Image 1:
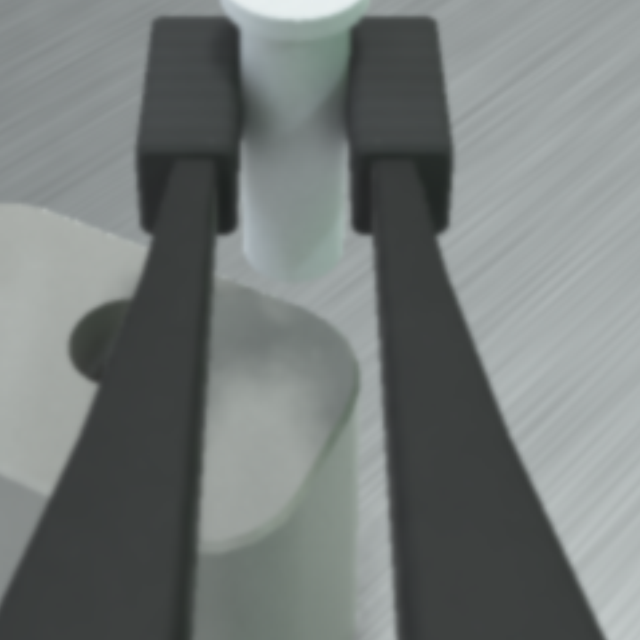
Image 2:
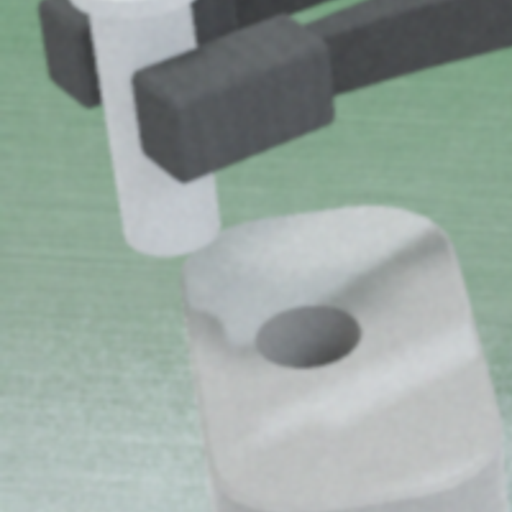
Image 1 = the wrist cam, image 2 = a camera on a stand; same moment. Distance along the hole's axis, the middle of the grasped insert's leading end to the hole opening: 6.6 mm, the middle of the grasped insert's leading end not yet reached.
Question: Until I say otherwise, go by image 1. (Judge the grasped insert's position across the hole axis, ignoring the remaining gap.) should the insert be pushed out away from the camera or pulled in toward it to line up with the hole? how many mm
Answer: pulled in toward the camera, 3.4 mm

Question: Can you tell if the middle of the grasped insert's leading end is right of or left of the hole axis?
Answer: Right

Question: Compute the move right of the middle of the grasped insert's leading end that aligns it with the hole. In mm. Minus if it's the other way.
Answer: -15.1
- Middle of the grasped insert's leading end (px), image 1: [293, 245]
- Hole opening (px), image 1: [125, 341]
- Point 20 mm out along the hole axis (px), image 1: [108, 167]
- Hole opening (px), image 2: [308, 336]
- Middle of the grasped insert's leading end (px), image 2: [172, 229]
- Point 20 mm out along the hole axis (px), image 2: [289, 163]
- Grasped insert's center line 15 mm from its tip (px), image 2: [153, 96]
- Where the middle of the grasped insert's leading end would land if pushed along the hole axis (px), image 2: [180, 284]
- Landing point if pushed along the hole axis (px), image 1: [294, 299]
